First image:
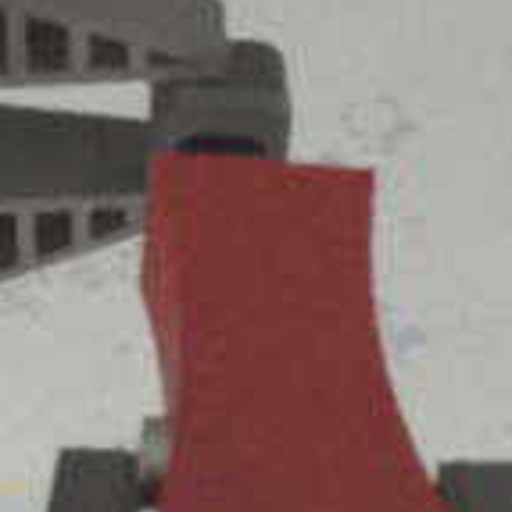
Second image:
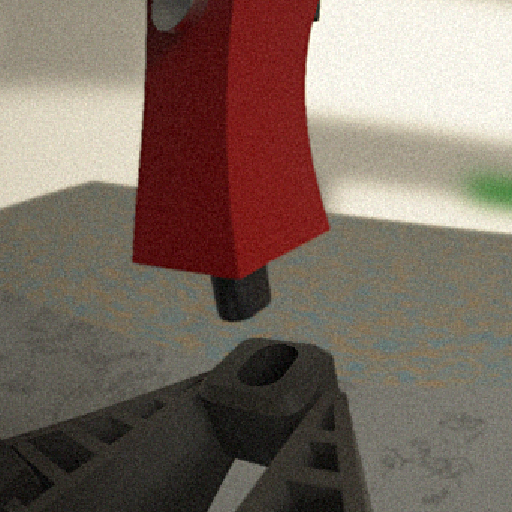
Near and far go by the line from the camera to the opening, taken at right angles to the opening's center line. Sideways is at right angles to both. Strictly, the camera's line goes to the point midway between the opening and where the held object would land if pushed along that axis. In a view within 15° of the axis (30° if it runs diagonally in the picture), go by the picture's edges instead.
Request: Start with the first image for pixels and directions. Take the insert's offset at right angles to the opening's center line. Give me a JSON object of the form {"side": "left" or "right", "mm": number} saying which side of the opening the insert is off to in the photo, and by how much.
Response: {"side": "right", "mm": 3.8}
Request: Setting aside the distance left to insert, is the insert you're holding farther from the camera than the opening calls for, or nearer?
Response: Nearer
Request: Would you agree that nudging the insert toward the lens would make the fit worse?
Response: Yes
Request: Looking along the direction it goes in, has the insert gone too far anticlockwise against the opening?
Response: No
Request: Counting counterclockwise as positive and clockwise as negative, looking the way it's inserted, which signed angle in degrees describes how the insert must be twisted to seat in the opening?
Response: 4°
